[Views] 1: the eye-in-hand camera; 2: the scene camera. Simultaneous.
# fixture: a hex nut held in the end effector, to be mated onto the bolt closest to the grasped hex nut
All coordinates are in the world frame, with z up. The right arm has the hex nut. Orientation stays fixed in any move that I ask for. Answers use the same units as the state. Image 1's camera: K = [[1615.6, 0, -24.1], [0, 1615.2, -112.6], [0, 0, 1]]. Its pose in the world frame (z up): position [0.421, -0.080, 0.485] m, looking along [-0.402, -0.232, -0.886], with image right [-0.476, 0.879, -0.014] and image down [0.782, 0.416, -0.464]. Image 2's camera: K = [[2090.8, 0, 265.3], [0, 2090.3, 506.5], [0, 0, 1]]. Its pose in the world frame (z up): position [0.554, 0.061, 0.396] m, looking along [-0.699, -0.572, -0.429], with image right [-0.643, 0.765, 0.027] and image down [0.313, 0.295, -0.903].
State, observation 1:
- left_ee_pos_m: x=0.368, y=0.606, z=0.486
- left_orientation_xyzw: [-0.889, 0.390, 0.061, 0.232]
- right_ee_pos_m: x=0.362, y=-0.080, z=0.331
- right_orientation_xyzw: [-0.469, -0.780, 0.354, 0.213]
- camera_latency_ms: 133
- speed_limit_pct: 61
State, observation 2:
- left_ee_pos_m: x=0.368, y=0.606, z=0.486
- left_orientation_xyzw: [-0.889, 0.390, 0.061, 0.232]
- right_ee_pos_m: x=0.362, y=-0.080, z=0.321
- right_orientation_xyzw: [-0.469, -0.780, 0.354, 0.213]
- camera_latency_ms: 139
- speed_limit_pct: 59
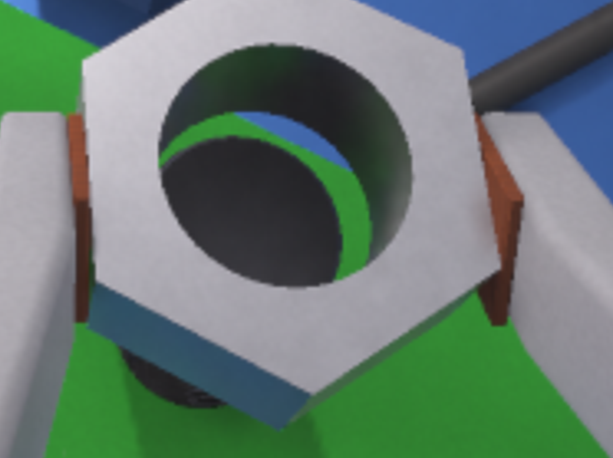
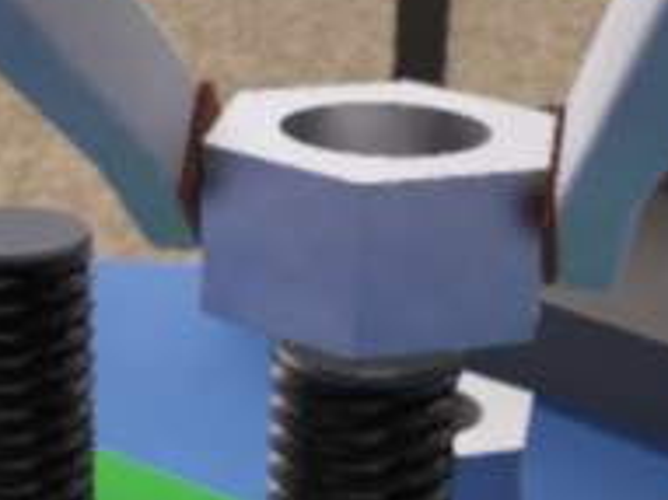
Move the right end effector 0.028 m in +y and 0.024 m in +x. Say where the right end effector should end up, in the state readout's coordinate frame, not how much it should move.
x=0.386, y=-0.052, z=0.321
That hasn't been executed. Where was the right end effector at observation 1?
x=0.362, y=-0.080, z=0.331
